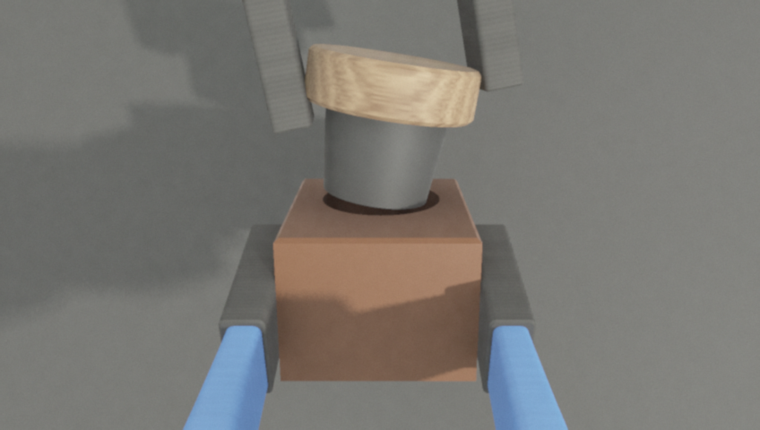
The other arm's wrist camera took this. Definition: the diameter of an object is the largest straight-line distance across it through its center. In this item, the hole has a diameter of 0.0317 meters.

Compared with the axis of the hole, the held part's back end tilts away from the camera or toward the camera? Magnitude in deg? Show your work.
If it were straight, the held part would be seen about 74° from end-on
It's seen about 75° from end-on
Its back end leans 75 - 74 = 1° away from the camera, so its leading end points toward the camera
Final answer: Away, 1°
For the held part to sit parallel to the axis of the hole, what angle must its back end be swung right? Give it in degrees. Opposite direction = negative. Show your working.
Leading end at (374, 192)
30 mm back along its center line: (392, 79)
If it were straight, that would be at (374, 78)
The difference has a component of 18.3 px right
At about 3.95 px/mm, that's 18.3 / 3.95 = 4.6 mm
Its back end leans asin(4.6 / 30) = 9° that way, so its leading end points left
Final answer: -9
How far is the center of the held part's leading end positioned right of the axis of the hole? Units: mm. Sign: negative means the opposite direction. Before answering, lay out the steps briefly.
Leading end at (374, 192), hole at (381, 197)
Gap along the axis ≈ 2.3 mm
Pushed straight in, it lands at (374, 200)
Its miss has a component of 6.3 px left
Scale that way ≈ 3.72 px/mm
Offset = 6.3 / 3.72 = 1.7 mm
Final answer: -1.7
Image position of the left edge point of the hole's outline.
(322, 198)
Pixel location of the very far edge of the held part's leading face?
(375, 180)
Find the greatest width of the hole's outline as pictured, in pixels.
117 px
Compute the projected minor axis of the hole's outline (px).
33 px
